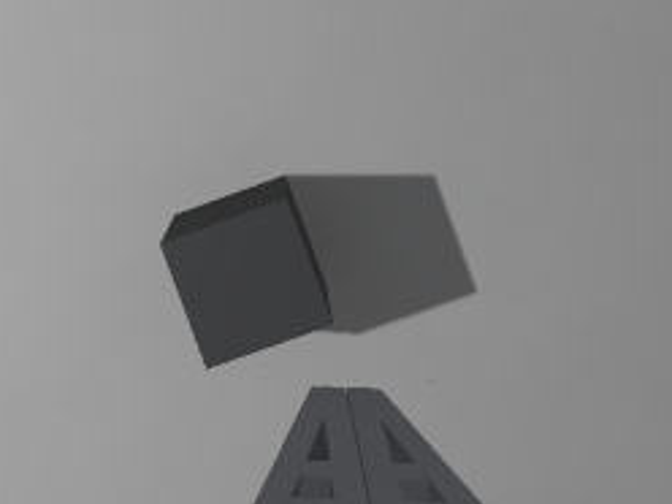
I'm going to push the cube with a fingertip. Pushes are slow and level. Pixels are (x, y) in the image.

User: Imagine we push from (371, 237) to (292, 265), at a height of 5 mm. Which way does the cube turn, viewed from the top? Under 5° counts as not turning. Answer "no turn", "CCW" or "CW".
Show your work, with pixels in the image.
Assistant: In the image, it goes mostly left.
The center of mass is at (248, 265). Projected to the push's height, it's at (250, 253).
The push's line passes below the center of mass.
Pushing left, below the center of mass, turns it clockwise.
Answer: CW
